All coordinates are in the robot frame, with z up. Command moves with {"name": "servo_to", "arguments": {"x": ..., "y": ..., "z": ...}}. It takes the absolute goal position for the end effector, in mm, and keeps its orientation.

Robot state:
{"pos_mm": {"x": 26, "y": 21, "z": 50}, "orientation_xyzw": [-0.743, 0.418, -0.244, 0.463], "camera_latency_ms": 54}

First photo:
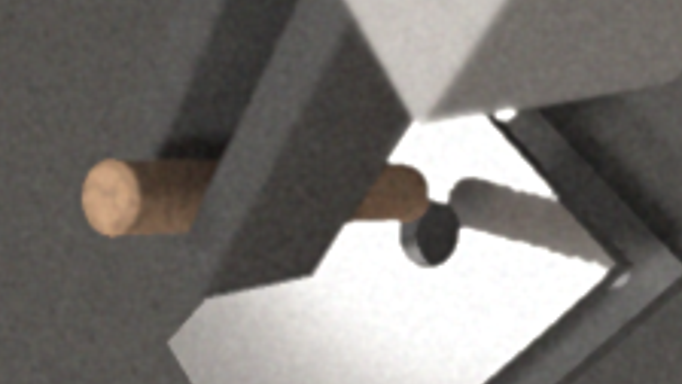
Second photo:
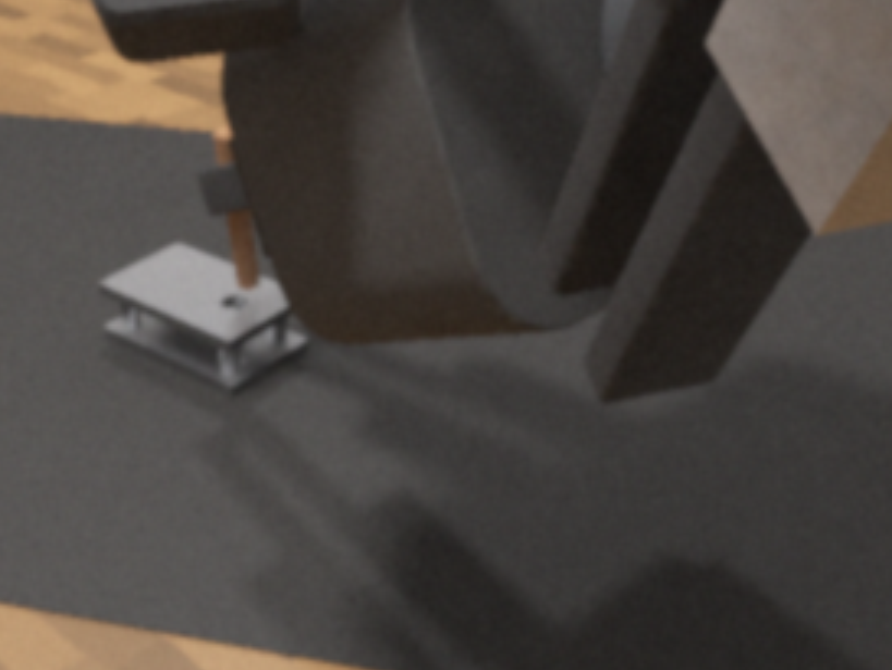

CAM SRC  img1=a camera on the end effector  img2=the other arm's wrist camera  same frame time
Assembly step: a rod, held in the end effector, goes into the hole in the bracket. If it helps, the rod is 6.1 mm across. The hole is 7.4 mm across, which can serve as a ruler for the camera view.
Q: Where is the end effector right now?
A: {"x": 26, "y": 21, "z": 50}
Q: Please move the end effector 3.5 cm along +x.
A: {"name": "servo_to", "arguments": {"x": 61, "y": 21, "z": 50}}
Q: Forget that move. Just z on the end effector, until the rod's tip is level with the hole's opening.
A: {"name": "servo_to", "arguments": {"x": 26, "y": 21, "z": 45}}
